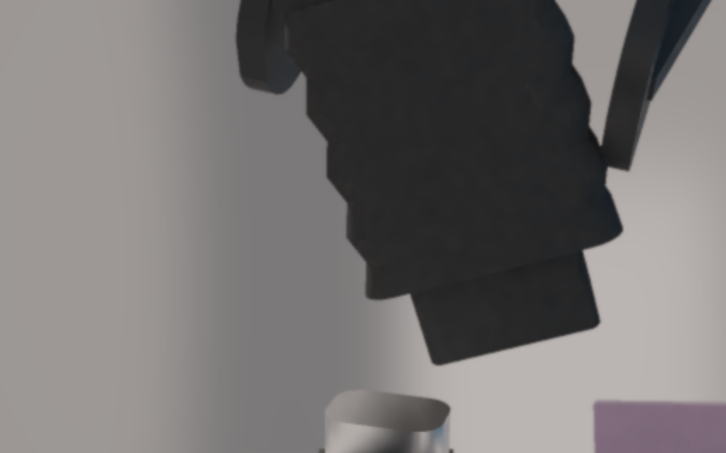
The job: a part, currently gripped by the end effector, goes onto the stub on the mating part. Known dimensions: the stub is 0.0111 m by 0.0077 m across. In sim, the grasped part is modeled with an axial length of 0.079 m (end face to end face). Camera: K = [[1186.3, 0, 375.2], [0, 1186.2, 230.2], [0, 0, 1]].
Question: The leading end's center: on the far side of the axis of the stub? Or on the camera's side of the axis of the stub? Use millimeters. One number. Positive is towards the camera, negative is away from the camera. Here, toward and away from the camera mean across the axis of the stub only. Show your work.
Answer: Leading end at (514, 320), stub at (388, 410)
Gap along the axis ≈ 3.2 mm
Pushed straight on, it lands at (512, 349)
Its miss has a component of 65.4 px away from the camera
Scale that way ≈ 3.91 px/mm
Offset = 65.4 / 3.91 = 16.7 mm
Final answer: -16.7
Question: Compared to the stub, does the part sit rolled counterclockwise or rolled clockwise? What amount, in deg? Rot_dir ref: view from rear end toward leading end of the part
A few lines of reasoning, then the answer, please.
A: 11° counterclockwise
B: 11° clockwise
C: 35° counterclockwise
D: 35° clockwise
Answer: Across its leading end, its midline runs from (434, 340) to (595, 301)
Matched to the stub, that would run from (436, 334) to (596, 307)
So it's rolled about 11° counterclockwise
Final answer: A
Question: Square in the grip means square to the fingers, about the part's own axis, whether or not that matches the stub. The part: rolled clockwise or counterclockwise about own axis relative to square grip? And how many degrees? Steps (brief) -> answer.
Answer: Across its leading end, its midline runs from (434, 340) to (595, 301)
Square in the fingers, that would run from (436, 332) to (595, 308)
So it's rolled about 13° counterclockwise
Final answer: Counterclockwise, 13°
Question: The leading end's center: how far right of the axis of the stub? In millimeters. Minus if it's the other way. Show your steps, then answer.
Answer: Leading end at (514, 320), stub at (388, 410)
Gap along the axis ≈ 3.2 mm
Pushed straight on, it lands at (512, 349)
Its miss has a component of 122.3 px right
Scale that way ≈ 10.16 px/mm
Offset = 122.3 / 10.16 = 12.0 mm
Final answer: 12.0
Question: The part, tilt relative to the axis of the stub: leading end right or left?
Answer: Right
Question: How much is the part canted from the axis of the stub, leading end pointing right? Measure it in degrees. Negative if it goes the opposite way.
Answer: 17
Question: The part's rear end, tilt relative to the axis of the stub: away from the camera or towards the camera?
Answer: Towards
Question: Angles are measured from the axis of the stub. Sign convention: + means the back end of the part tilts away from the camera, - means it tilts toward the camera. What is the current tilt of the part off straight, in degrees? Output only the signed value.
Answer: -3
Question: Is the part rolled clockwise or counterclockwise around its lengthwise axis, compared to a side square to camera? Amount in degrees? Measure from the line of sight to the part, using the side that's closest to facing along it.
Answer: Clockwise, 5°
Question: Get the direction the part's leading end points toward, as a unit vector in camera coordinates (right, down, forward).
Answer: [0.29, 0.91, 0.29]
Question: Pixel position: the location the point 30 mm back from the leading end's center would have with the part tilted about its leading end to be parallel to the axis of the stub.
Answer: (527, 31)
